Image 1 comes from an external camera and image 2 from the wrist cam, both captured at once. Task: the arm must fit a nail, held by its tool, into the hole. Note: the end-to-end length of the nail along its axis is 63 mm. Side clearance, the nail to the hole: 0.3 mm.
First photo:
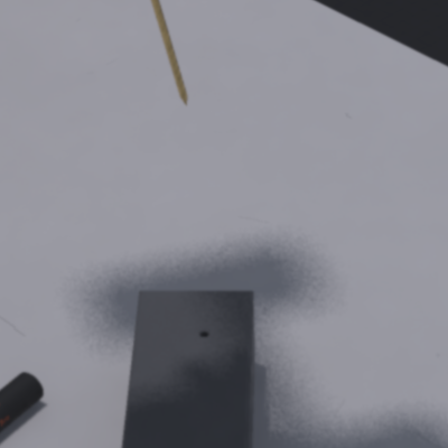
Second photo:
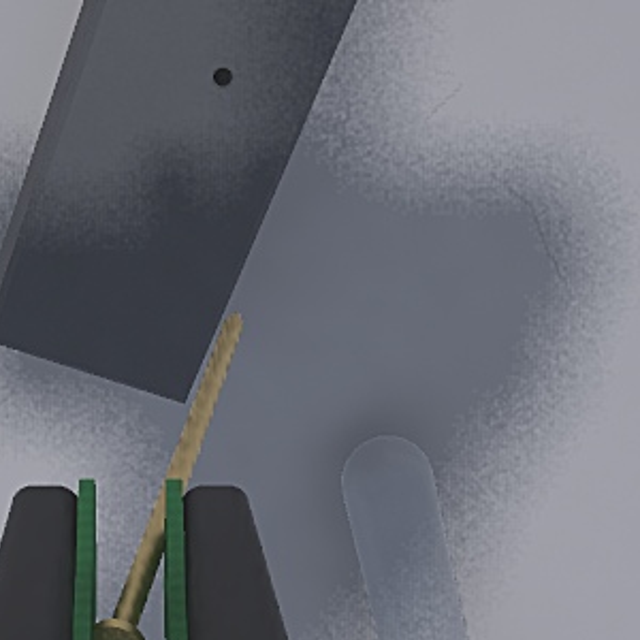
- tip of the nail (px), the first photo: (186, 105)
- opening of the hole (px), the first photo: (204, 333)
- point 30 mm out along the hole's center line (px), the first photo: (201, 256)
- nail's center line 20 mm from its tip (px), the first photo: (169, 48)
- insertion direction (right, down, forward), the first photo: [-0.06, 0.79, 0.61]
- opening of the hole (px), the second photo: (222, 77)
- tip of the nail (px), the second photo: (237, 313)
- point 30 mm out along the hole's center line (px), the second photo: (232, 147)
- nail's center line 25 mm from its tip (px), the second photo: (198, 421)
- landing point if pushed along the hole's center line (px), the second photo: (208, 72)
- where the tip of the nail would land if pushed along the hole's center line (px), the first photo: (196, 333)
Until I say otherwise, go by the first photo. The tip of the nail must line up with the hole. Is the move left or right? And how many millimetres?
2.4 mm right
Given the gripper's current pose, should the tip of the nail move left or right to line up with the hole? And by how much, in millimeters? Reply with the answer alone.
2.4 mm right
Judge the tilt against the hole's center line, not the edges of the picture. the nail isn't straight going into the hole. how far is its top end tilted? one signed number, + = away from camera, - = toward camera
-3°
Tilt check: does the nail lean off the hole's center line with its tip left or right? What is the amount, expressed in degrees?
12 degrees right
